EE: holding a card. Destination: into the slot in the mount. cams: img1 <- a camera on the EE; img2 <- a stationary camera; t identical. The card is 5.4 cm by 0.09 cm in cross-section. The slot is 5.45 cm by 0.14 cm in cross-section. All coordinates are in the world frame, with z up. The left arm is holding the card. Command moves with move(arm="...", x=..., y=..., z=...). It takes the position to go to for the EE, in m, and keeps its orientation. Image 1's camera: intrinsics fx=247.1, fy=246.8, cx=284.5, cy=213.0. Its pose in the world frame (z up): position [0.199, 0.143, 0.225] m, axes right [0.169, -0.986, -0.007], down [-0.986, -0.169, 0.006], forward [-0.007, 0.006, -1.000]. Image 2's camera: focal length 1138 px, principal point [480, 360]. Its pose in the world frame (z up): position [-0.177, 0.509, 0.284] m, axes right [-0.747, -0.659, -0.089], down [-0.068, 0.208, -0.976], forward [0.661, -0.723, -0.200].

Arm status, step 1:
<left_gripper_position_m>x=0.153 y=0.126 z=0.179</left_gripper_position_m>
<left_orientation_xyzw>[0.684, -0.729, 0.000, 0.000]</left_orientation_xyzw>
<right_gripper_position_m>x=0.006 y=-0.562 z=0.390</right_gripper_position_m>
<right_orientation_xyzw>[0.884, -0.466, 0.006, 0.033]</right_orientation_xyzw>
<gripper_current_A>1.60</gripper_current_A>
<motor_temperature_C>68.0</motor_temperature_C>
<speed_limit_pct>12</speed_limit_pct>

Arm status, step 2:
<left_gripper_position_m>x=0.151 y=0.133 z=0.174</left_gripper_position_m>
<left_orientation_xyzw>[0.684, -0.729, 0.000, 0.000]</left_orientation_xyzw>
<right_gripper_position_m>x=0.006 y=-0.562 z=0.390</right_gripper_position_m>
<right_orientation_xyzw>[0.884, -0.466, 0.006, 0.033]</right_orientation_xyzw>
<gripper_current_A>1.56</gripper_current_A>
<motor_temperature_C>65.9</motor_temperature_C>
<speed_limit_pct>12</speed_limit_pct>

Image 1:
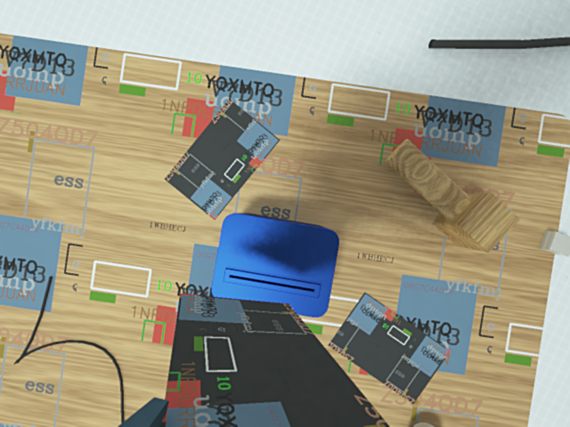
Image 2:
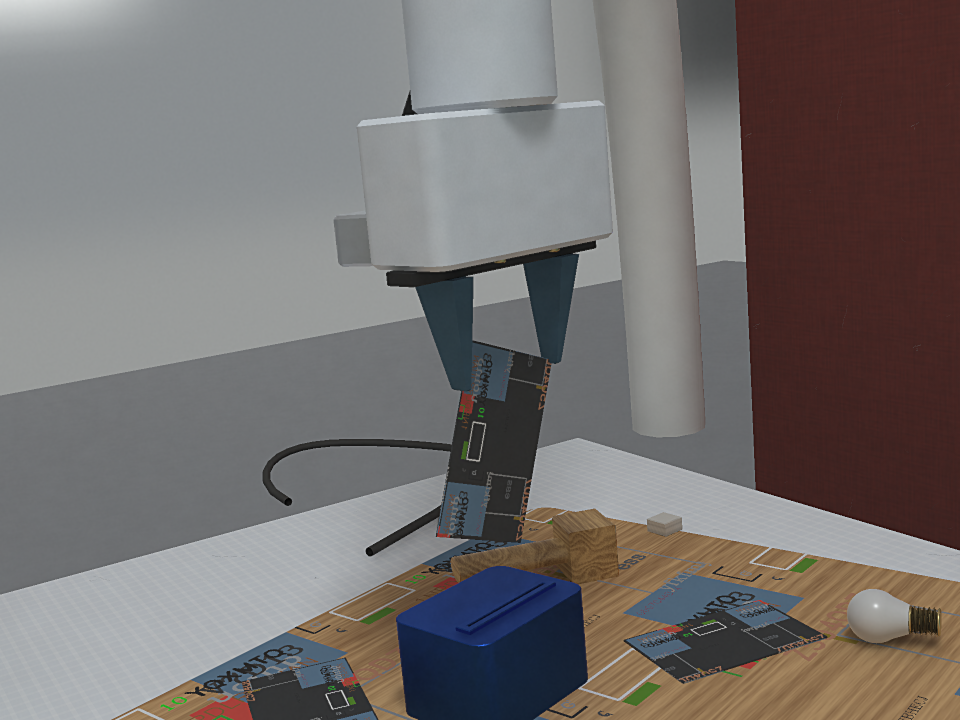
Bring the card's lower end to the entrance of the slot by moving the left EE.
move(arm="left", x=0.151, y=0.119, z=0.138)
